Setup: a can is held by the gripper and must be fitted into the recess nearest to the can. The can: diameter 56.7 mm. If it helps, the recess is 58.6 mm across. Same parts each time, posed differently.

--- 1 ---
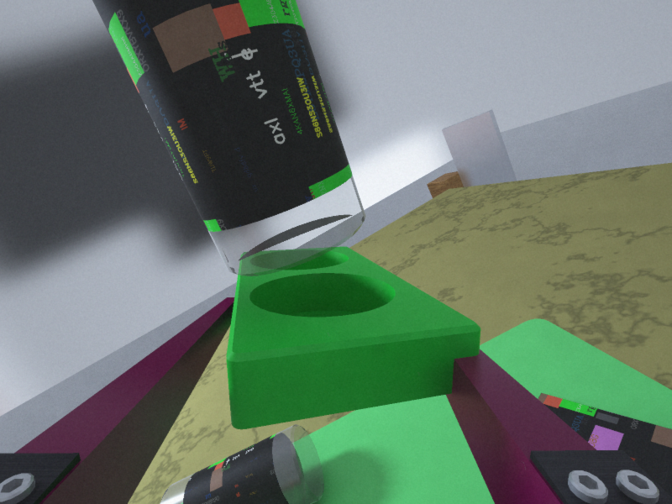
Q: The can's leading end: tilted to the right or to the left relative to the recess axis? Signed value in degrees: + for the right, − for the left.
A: 19

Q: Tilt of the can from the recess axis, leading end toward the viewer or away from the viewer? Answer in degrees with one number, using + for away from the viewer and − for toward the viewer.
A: 8

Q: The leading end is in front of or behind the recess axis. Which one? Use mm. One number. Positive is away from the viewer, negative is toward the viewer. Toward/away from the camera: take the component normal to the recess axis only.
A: -2

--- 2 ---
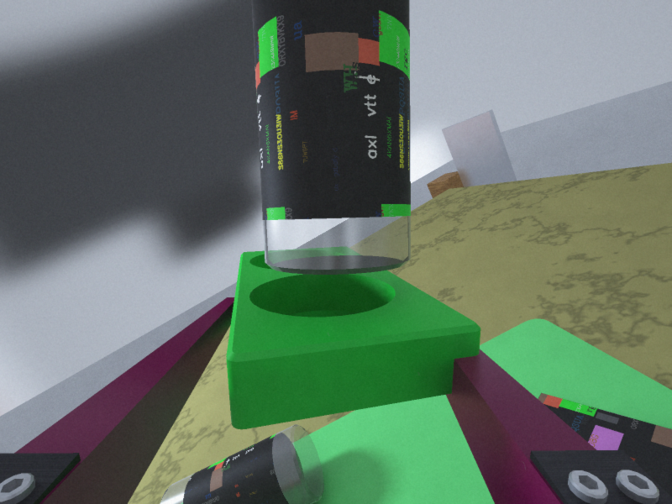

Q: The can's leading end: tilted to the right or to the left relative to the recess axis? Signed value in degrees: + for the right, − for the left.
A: 1

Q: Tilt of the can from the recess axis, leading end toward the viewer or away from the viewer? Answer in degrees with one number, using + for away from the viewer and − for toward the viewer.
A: -5

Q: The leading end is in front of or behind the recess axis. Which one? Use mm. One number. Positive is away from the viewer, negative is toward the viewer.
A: -2
